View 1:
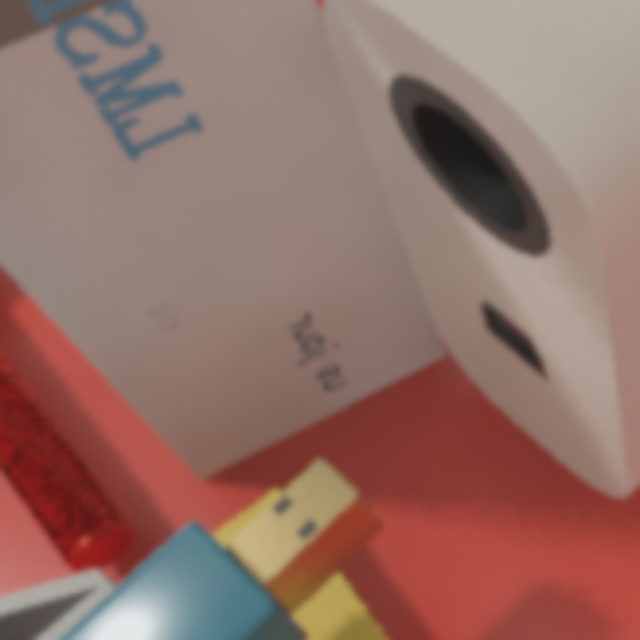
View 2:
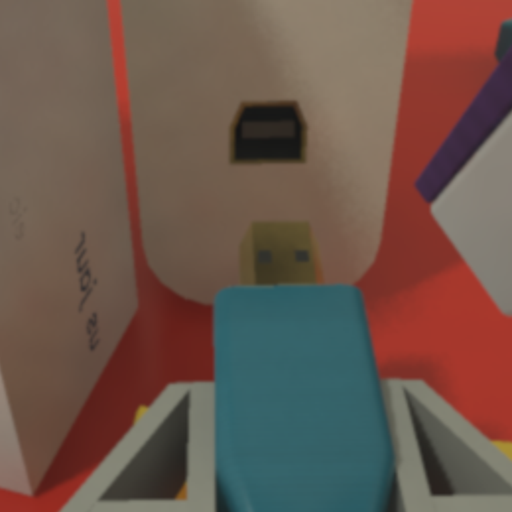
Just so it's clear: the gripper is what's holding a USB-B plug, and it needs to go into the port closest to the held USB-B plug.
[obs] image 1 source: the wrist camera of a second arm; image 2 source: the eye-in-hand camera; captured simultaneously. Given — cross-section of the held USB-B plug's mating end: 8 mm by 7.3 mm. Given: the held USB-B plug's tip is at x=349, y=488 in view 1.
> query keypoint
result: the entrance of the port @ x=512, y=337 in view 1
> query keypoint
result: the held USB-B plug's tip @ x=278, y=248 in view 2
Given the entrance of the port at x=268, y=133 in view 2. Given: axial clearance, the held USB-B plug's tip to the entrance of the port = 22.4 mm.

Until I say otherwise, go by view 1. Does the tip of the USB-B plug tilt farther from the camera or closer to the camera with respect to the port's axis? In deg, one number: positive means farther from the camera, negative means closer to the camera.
0

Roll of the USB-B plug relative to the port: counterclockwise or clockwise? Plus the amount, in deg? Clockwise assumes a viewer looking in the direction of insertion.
0 degrees

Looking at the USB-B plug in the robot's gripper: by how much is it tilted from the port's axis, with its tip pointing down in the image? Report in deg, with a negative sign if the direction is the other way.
0

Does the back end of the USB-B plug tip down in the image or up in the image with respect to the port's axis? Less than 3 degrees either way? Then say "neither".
neither
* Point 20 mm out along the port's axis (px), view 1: x=368, y=472
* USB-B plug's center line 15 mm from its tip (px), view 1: x=229, y=601
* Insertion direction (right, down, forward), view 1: [0.67, -0.65, 0.35]
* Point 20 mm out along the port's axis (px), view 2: x=278, y=234
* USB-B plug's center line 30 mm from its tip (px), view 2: x=302, y=496
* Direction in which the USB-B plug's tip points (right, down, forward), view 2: [-0.01, -0.65, 0.76]
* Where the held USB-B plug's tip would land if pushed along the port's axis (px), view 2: x=267, y=133
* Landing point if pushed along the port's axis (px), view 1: x=512, y=336
